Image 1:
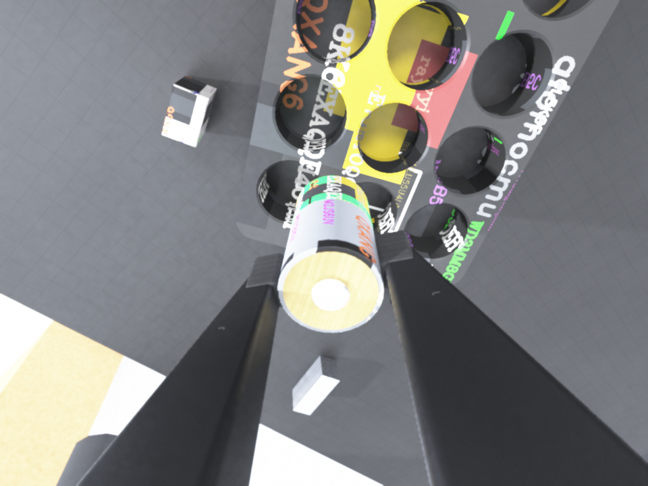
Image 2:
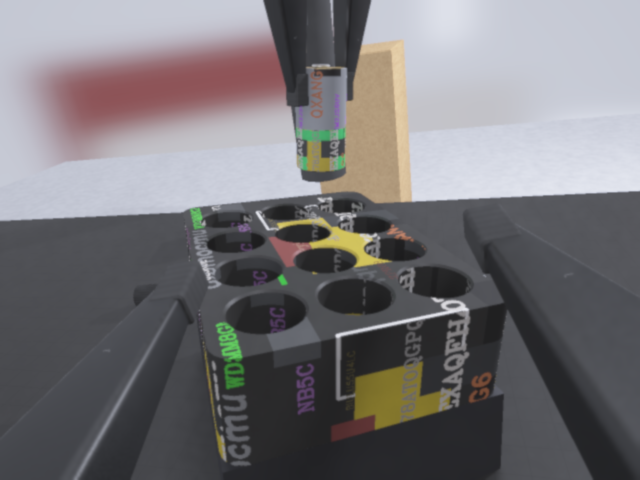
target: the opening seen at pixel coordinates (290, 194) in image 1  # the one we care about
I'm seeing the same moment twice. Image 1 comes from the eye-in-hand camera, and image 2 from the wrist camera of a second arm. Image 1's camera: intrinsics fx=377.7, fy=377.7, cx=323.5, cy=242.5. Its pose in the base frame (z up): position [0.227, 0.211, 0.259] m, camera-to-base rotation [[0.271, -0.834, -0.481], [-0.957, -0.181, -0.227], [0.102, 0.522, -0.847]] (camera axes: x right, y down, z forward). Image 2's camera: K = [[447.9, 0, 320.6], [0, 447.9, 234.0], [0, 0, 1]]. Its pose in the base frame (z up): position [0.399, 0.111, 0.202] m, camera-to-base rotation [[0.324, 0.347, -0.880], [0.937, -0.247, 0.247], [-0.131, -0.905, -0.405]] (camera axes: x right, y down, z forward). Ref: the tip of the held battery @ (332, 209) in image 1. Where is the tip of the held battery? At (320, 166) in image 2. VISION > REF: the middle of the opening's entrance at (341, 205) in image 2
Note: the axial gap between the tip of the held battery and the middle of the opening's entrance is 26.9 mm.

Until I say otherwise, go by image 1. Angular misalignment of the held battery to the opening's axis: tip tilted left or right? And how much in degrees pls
0°
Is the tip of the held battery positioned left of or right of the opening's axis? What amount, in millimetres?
Right, 17 mm
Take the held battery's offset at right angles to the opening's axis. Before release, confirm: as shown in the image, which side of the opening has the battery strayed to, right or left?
Right
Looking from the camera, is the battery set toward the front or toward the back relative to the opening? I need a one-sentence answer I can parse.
It is set toward the front.
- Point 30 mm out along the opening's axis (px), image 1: (282, 225)
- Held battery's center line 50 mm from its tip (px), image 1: (330, 293)
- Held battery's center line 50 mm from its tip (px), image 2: (320, 67)
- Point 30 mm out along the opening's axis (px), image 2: (341, 154)
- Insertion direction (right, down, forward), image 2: [0.01, 0.93, 0.37]
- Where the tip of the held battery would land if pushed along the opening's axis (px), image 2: (321, 213)
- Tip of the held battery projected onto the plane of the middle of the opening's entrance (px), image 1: (332, 183)
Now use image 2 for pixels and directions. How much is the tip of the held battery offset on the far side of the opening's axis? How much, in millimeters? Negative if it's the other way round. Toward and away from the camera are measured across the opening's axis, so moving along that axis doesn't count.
-15
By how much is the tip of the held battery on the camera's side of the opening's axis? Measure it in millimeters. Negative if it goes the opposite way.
15
